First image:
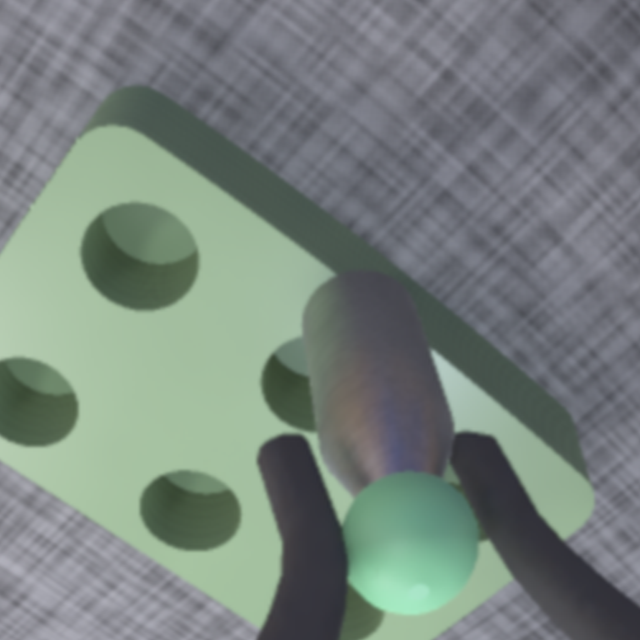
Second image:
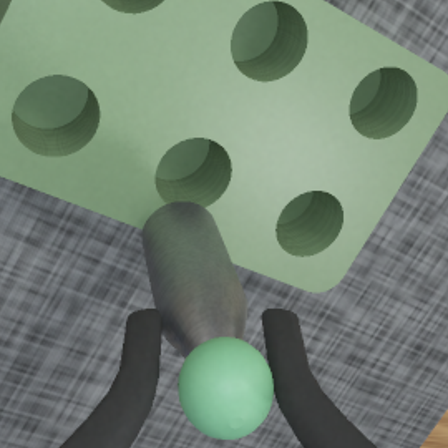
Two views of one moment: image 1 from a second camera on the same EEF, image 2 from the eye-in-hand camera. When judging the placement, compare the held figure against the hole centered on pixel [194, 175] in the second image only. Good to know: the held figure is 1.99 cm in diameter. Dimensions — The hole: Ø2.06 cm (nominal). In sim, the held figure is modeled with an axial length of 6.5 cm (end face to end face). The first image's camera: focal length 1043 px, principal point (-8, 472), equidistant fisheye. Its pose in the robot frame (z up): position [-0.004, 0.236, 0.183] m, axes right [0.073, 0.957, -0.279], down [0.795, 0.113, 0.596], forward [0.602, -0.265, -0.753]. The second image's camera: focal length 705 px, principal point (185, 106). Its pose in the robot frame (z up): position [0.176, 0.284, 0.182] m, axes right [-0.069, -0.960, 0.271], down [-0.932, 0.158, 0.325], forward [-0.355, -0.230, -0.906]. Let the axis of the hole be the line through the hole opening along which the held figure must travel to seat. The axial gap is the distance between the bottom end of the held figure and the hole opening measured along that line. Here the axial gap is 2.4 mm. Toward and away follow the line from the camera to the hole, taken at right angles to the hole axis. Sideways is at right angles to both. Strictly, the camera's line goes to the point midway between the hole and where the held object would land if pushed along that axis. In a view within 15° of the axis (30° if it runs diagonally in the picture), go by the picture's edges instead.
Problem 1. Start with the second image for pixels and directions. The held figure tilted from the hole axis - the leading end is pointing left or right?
Right

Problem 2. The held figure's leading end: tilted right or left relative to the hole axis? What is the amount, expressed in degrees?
6° right

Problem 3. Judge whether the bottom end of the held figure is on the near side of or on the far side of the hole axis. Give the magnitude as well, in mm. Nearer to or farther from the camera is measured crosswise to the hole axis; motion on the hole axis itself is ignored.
11.4 mm to the far side
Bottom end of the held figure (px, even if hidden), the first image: (359, 321)
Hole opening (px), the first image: (317, 385)
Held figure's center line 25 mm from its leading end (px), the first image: (379, 404)
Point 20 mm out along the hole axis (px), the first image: (314, 450)
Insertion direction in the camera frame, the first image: [0.28, -0.60, 0.75]
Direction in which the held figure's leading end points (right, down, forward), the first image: [0.17, -0.61, 0.78]
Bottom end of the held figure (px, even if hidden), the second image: (179, 234)
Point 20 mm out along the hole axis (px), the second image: (218, 210)
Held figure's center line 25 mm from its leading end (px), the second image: (196, 290)
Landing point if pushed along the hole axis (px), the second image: (176, 229)
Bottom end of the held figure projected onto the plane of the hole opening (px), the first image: (359, 314)
